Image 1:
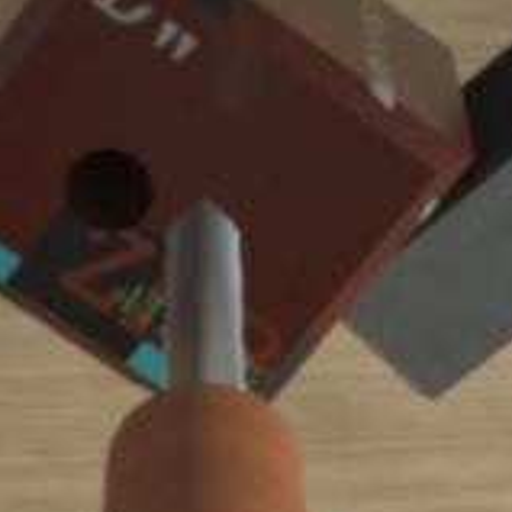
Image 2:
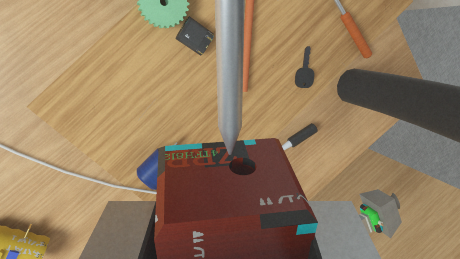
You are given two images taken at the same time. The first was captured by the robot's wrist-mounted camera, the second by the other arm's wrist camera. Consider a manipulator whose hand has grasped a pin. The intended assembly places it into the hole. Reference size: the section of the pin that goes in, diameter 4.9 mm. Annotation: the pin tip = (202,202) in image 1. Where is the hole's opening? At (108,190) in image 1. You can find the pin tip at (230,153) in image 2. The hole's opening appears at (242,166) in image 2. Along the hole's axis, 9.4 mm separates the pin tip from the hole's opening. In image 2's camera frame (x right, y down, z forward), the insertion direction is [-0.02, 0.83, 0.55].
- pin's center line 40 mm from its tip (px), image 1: (203,460)
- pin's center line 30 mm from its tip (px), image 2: (229,11)
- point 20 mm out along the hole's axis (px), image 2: (246,94)
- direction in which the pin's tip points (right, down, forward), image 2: [0.00, 0.82, 0.57]
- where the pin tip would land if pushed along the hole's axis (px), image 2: (229,185)
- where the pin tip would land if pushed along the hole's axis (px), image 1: (206,157)
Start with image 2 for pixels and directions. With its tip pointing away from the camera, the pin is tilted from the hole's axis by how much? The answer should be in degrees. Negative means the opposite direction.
1.1
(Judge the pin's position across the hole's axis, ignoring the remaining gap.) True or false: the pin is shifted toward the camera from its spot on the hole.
True
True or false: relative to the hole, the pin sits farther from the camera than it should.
False
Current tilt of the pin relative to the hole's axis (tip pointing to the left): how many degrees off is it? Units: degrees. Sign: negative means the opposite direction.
-1.1
